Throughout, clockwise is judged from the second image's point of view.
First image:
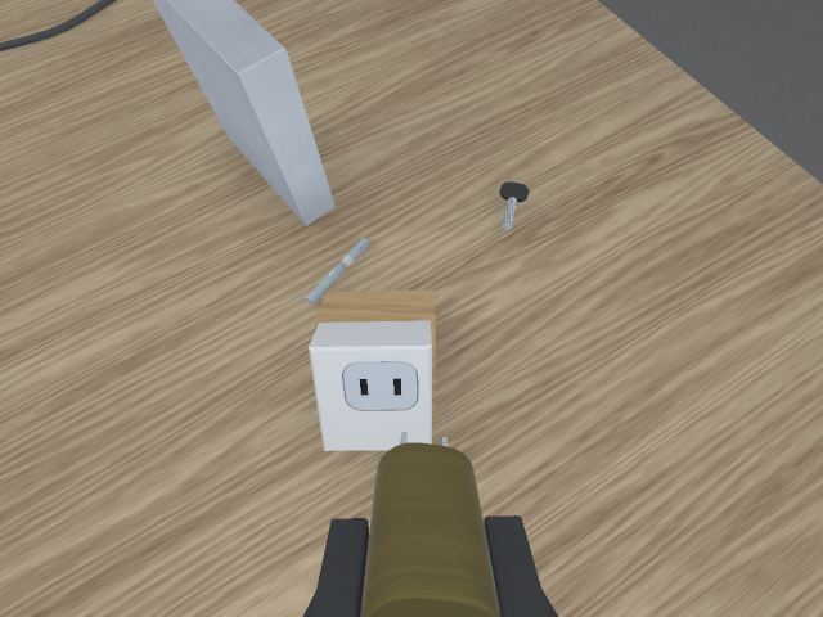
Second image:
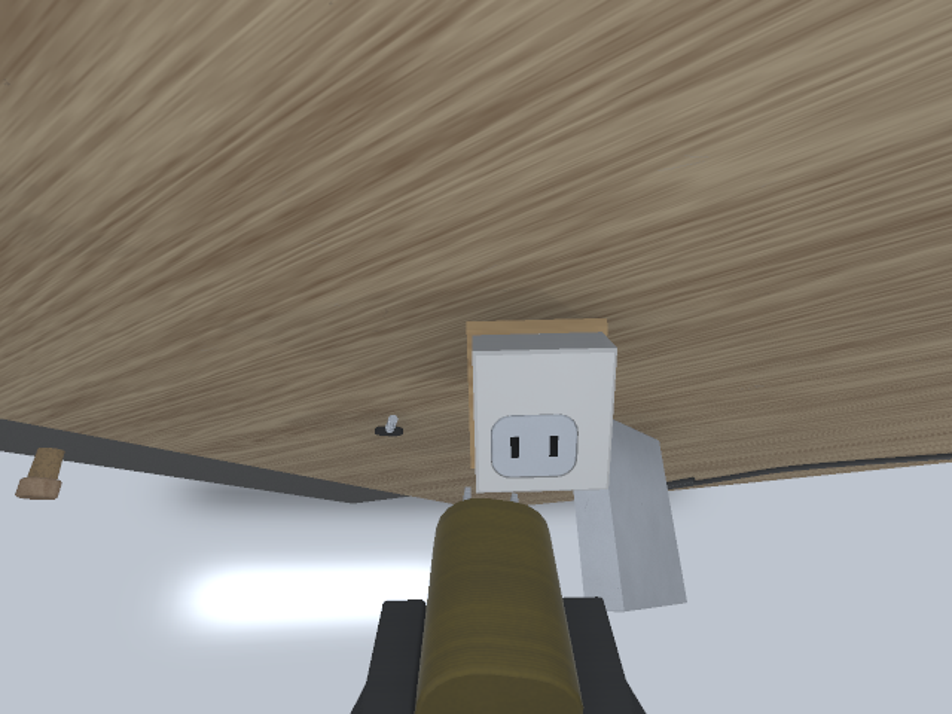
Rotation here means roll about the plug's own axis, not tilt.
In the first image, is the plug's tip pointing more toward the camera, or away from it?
Away

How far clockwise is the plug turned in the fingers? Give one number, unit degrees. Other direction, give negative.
10

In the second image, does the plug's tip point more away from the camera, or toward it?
Away
